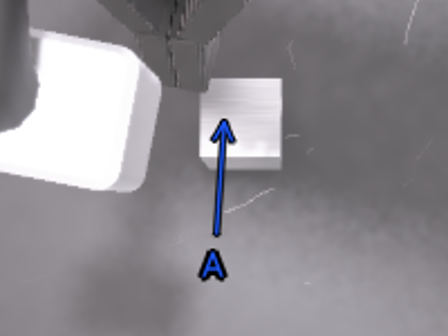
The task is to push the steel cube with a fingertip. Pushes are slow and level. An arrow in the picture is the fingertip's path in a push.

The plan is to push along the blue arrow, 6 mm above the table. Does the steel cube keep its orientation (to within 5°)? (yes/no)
no
